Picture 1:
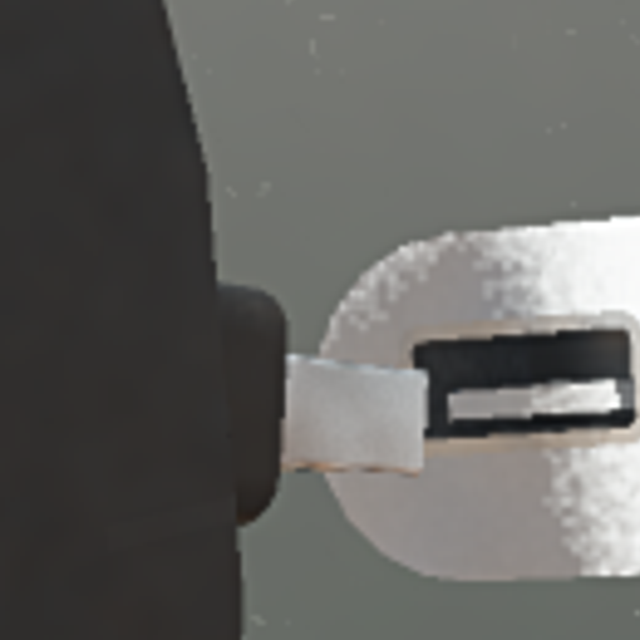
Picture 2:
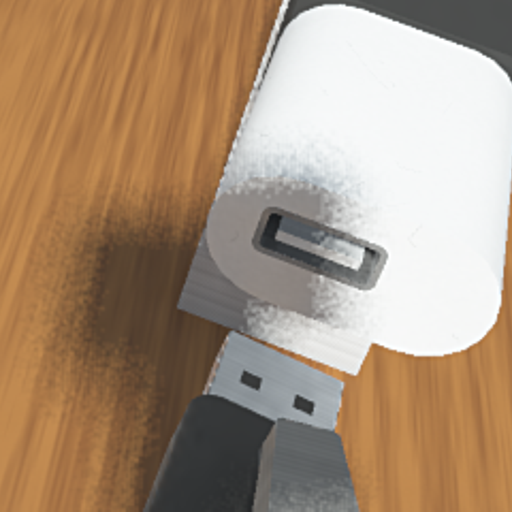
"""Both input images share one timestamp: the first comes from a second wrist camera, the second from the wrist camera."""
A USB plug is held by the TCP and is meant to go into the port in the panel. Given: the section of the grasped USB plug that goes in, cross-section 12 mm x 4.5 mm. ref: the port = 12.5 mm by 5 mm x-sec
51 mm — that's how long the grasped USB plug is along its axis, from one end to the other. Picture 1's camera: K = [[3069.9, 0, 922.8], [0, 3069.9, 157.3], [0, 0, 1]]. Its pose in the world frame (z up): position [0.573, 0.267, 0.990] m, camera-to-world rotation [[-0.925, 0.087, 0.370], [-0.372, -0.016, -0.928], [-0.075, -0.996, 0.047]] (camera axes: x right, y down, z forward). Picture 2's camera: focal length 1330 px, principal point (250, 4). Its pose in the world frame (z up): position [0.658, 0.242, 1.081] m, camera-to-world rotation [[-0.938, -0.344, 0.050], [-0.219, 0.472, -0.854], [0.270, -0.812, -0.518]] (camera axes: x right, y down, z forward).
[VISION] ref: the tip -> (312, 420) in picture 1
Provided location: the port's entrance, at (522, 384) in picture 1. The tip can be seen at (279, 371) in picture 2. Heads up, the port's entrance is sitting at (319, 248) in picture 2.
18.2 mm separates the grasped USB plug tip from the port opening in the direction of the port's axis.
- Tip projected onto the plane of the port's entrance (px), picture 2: (313, 251)

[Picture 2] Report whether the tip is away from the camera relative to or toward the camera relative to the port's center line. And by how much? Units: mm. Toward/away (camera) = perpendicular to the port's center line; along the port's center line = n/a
Away, 1 mm

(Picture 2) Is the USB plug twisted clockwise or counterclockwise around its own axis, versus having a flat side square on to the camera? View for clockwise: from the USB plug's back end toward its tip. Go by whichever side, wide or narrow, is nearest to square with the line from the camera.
Clockwise
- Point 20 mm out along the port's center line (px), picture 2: (282, 382)

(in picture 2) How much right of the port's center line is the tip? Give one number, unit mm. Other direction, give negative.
-1

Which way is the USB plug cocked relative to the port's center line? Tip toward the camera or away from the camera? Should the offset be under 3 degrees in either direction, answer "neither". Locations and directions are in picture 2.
Away
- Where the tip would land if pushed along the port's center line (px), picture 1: (515, 397)
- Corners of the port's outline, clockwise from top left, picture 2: (271, 211), (382, 252), (367, 286), (258, 245)
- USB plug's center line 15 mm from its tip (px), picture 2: (247, 480)
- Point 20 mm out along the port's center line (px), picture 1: (299, 408)

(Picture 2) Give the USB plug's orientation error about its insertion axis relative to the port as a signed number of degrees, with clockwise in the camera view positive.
4°

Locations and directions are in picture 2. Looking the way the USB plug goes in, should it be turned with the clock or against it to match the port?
Against it

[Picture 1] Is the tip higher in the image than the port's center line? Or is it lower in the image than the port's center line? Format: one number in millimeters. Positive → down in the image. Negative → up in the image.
1

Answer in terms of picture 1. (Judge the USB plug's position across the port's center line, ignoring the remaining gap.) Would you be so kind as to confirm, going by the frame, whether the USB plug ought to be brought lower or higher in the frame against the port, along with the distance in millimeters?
Higher, 1 mm
